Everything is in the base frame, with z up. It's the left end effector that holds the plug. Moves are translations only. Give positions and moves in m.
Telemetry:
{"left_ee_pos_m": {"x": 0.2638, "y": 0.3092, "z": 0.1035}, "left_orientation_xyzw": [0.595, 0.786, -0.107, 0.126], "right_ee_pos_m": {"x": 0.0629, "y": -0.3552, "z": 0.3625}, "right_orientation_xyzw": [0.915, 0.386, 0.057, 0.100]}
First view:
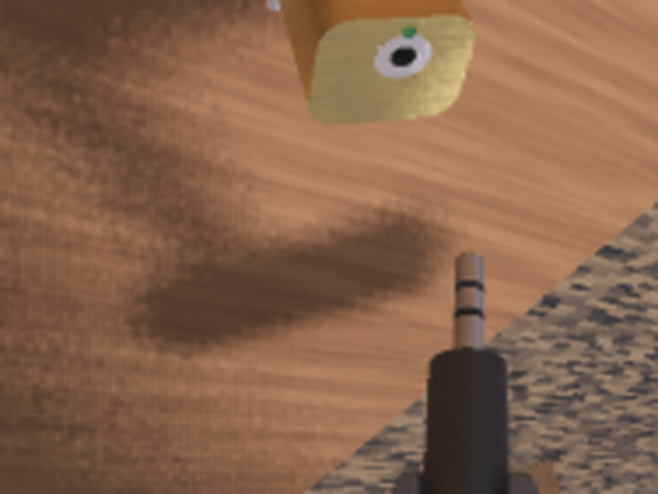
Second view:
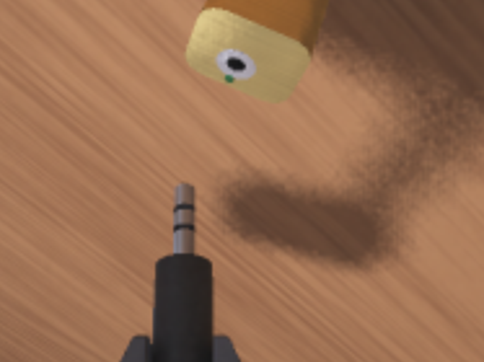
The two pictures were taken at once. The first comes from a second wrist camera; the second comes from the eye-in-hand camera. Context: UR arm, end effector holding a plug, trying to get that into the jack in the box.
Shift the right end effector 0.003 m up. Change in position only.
{"x": 0.0000, "y": 0.0000, "z": 0.0030}
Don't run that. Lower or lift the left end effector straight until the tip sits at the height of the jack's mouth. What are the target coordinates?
{"x": 0.2638, "y": 0.3092, "z": 0.0716}
